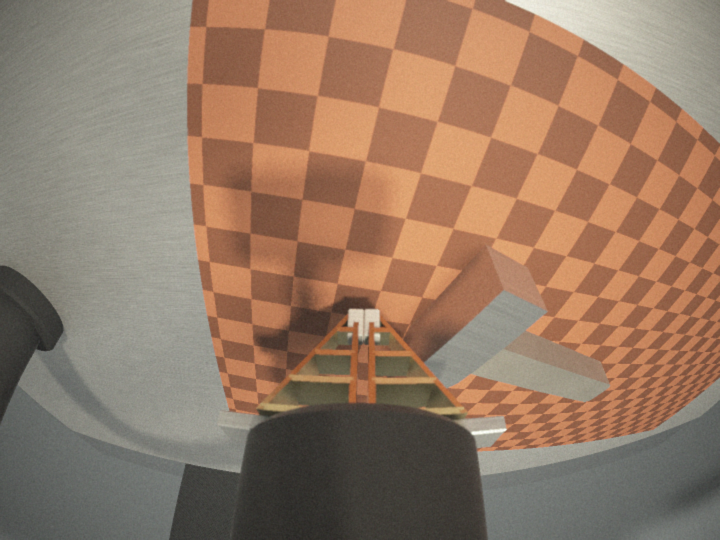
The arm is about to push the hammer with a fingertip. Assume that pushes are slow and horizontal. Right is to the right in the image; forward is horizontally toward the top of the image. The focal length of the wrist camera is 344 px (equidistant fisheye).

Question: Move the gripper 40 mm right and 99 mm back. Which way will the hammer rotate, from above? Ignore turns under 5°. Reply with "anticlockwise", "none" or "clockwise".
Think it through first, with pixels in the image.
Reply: The push goes from (363, 314) to (422, 409).
In the image, it goes mostly down.
The center of mass is at (464, 339). Projected to the push's height, it's at (467, 352).
The push's line passes left of the center of mass.
Pushing down, left of the center of mass, turns it counterclockwise.
Answer: anticlockwise

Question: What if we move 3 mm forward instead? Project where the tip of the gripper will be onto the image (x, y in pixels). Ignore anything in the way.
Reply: (364, 310)

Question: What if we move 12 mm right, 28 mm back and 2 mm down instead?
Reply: (386, 347)
